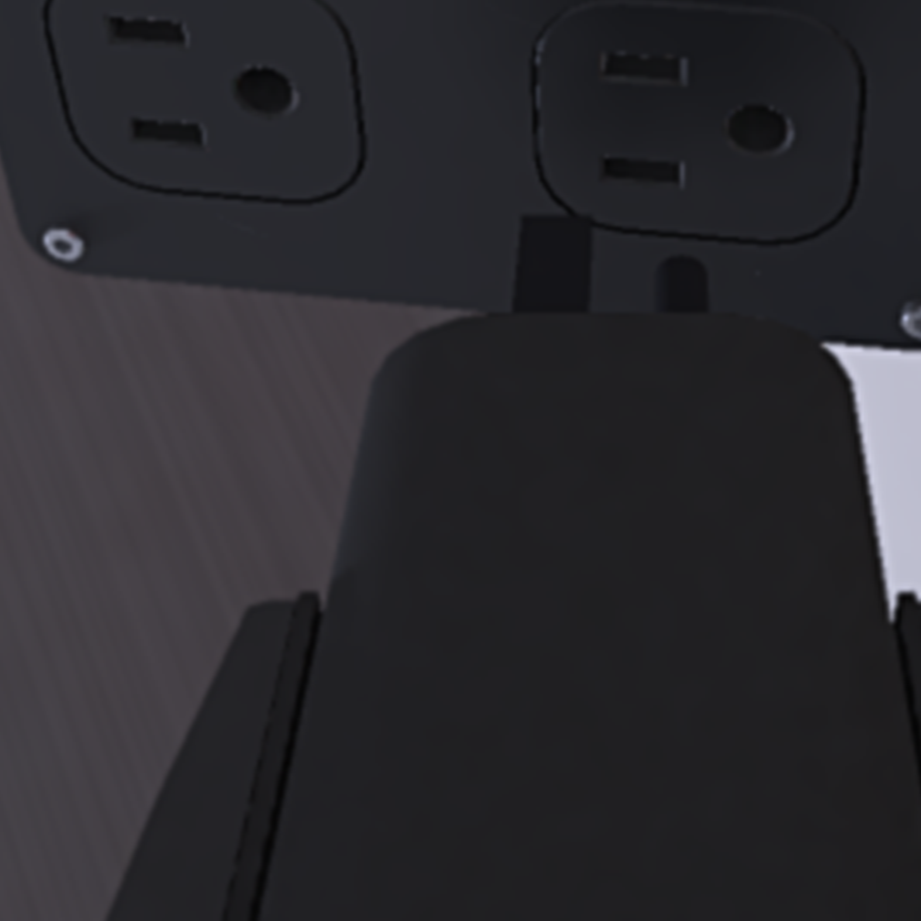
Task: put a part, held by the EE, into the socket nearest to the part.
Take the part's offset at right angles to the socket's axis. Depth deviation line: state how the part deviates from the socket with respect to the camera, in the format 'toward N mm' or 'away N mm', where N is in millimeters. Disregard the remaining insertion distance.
away 8.5 mm
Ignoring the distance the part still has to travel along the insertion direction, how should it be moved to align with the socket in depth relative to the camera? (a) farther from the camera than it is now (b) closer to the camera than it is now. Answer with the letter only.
b
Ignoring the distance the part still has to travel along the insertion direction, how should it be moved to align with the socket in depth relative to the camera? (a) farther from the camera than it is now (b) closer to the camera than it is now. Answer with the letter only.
b
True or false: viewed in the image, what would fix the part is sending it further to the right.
True
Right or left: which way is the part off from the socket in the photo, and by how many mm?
Left, 5.5 mm
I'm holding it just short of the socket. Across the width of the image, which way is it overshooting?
To the left.
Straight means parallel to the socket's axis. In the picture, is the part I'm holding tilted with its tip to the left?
Yes
